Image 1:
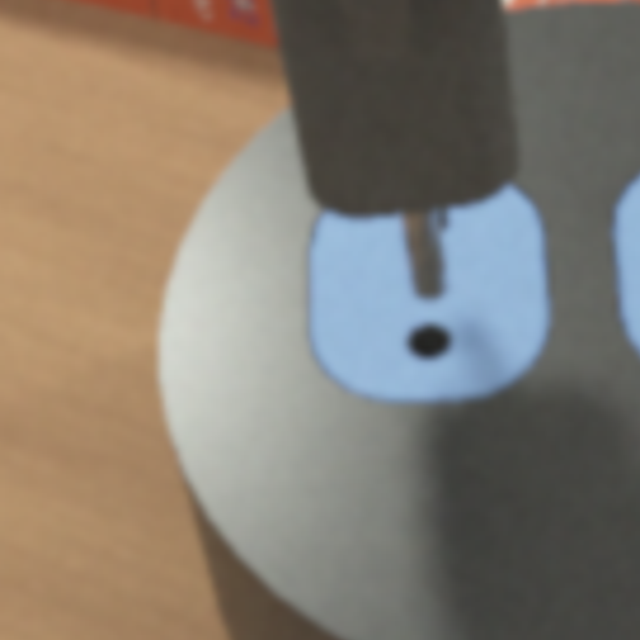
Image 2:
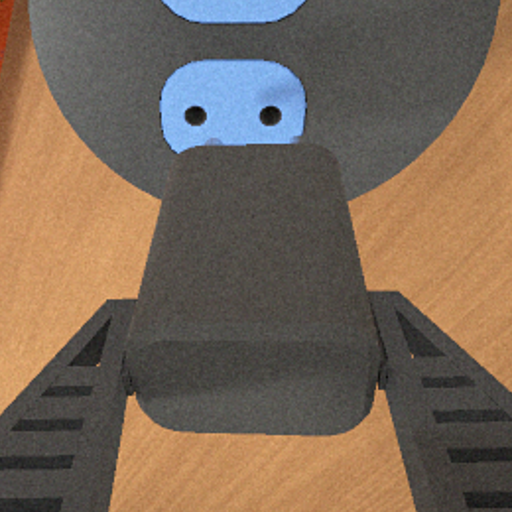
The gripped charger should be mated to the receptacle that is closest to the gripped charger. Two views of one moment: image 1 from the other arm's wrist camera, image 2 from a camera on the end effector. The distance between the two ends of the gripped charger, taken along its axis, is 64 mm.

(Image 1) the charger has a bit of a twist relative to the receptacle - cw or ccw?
ccw

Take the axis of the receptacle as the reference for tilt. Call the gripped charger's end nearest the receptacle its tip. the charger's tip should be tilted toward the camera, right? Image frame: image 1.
no

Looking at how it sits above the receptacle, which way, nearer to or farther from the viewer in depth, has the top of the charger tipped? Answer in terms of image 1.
Away from the viewer

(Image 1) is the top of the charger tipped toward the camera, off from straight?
no

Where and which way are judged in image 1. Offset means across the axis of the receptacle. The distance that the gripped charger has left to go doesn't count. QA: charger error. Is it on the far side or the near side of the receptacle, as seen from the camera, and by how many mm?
Near side, 5.1 mm

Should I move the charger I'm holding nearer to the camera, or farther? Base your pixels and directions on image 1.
I should move it farther.
